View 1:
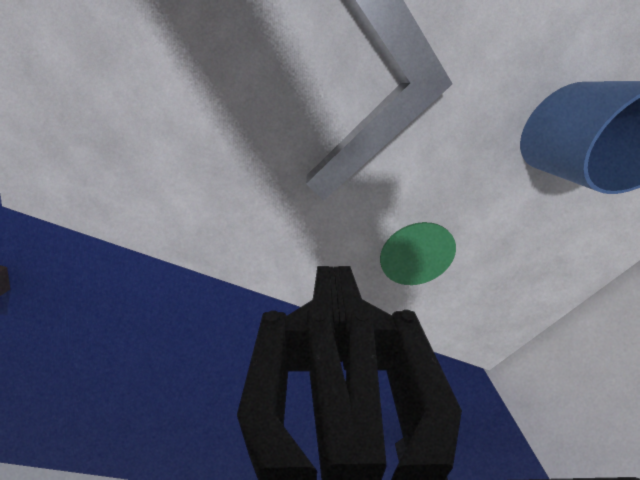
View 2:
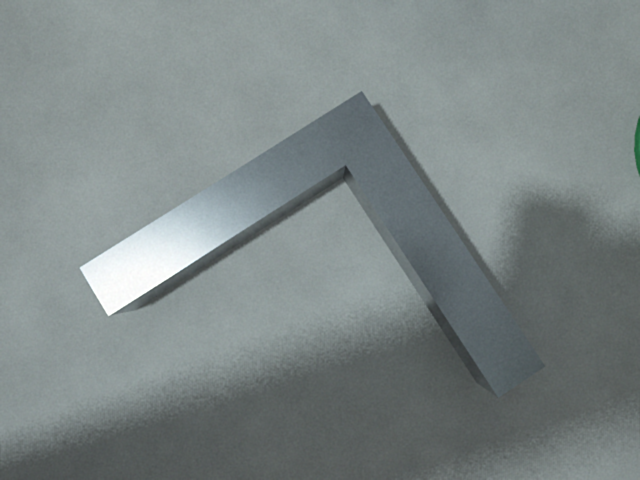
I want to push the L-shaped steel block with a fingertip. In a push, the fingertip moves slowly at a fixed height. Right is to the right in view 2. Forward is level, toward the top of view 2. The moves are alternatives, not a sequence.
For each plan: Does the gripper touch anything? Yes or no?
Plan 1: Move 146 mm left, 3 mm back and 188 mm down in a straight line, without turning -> No
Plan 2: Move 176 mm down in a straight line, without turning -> Yes
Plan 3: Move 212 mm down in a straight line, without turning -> Yes
